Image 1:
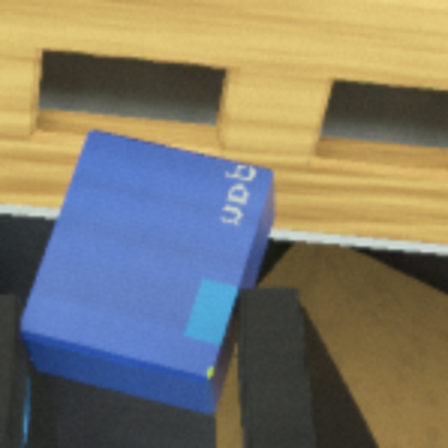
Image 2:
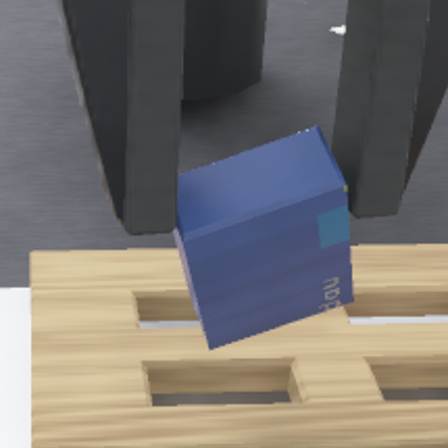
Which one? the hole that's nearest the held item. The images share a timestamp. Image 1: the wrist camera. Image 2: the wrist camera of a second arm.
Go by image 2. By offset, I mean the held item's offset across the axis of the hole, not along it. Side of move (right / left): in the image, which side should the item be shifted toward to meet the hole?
Left
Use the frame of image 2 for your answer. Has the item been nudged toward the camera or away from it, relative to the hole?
Away from it
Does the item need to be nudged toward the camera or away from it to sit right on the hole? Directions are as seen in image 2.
Toward it
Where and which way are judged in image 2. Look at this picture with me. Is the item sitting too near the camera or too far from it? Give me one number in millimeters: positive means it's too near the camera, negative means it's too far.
-1.8 mm
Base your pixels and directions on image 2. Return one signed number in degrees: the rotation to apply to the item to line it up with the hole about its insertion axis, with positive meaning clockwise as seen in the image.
8
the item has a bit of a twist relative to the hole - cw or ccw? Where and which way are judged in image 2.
ccw
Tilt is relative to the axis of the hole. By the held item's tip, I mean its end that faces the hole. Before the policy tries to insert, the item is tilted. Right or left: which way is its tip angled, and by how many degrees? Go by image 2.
Right, 9 degrees
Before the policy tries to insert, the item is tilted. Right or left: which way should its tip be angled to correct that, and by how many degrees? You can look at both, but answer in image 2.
Left, 9 degrees
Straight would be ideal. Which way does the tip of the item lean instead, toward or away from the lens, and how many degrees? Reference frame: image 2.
Away from the lens, 28°
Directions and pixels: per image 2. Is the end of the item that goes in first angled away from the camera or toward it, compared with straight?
away
